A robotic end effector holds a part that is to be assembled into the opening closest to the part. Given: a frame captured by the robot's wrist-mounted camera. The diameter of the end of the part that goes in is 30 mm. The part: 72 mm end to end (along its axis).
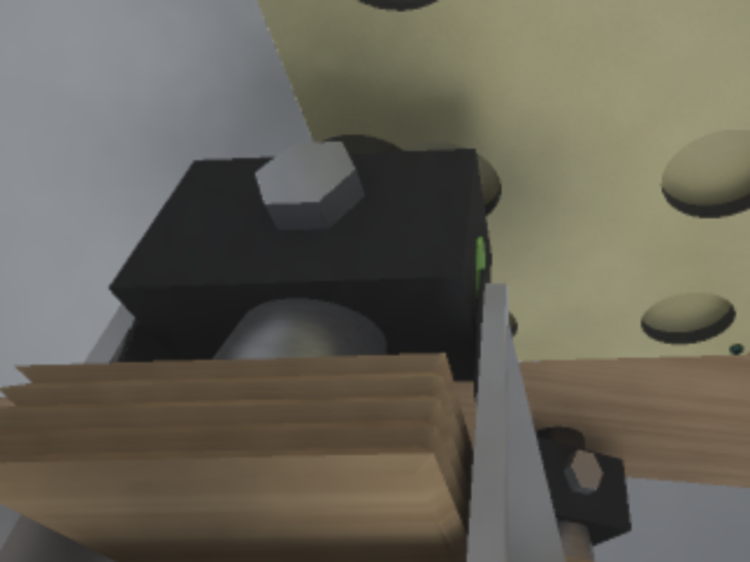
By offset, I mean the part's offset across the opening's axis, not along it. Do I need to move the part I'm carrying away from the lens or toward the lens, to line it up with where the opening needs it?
I need to move it away from the lens.
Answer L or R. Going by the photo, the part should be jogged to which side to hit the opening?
R
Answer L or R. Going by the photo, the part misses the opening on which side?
L
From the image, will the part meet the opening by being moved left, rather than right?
No
